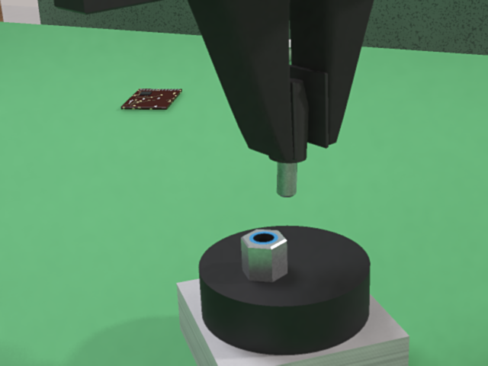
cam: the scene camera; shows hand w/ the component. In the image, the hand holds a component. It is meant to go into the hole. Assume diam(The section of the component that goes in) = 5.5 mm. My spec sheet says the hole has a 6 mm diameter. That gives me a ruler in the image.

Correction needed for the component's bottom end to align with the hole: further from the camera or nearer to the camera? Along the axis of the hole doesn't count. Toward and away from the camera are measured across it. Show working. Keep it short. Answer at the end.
Leading end at [286, 195], hole at [263, 237]
Gap along the axis ≈ 11.0 mm
Pushed straight in, it lands at [287, 231]
Its miss has a component of 6.2 px further from the camera
Scale that way ≈ 1.57 px/mm
Offset = 6.2 / 1.57 = 3.9 mm
So: Nearer
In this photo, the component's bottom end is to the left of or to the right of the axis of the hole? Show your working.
Leading end at [286, 195], hole at [263, 237]
Gap along the axis ≈ 11.0 mm
Pushed straight in, it lands at [287, 231]
Its miss has a component of 23.7 px to the right
Scale that way ≈ 3.58 px/mm
Offset = 23.7 / 3.58 = 6.6 mm
So: Right
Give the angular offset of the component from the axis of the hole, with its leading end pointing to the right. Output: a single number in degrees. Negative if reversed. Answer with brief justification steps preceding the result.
Leading end at [286, 195]
30 mm back along its center line: [289, 88]
If it were straight, that would be at [283, 90]
The difference has a component of 6.0 px to the right
At about 3.8 px/mm, that's 6.0 / 3.8 = 1.6 mm
Its top leans asin(1.6 / 30) = 3° that way, so its leading end points to the left
So: -3
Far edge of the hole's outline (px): [263, 233]
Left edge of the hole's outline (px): [252, 238]
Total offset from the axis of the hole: 7.7 mm
